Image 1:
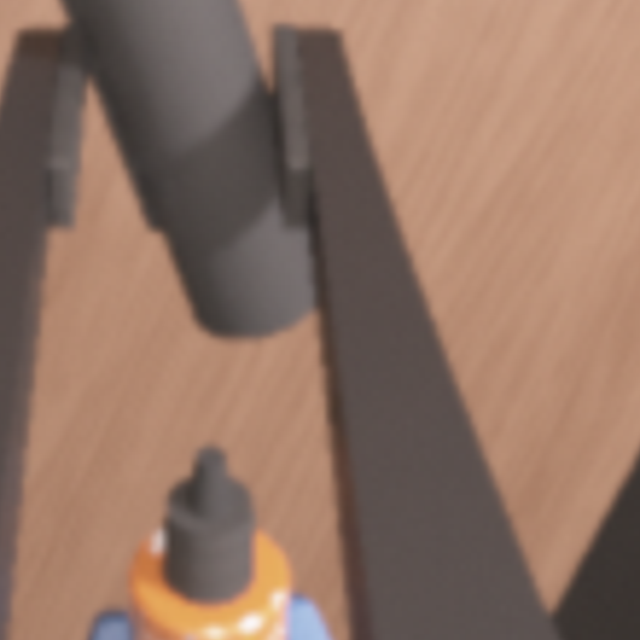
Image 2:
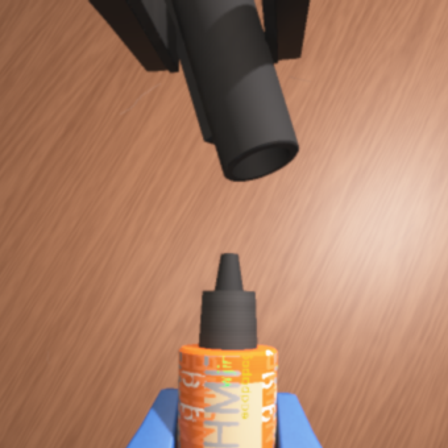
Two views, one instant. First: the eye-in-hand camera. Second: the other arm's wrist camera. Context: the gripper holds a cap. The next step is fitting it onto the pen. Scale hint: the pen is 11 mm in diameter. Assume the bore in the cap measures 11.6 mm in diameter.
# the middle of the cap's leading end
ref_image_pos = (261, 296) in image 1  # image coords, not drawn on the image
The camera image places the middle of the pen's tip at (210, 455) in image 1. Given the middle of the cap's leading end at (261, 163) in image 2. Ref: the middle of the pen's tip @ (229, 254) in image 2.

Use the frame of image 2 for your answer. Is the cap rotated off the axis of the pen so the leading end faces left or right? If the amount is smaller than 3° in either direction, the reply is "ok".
right
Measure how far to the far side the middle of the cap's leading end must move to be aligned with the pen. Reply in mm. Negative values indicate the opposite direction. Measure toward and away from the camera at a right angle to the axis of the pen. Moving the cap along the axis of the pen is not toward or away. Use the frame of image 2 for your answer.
-3.9
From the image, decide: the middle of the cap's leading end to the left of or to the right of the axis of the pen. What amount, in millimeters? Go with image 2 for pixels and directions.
right, 5.7 mm
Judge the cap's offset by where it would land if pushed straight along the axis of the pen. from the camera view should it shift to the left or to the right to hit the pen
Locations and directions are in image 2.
to the left
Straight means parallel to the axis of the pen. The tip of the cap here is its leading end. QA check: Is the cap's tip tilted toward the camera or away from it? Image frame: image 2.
The tip is tilted 2° toward the camera.
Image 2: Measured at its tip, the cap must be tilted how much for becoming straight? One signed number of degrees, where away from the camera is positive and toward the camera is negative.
+2°
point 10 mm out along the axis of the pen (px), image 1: (211, 382)
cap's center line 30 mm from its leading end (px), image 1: (176, 56)
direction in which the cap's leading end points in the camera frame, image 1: [0.30, 0.84, 0.45]
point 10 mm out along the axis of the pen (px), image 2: (230, 200)
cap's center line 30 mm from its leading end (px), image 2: (217, 19)
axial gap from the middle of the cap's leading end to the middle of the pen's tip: 18.1 mm
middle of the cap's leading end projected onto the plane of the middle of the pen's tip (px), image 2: (259, 257)
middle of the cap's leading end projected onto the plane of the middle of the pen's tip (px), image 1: (256, 428)
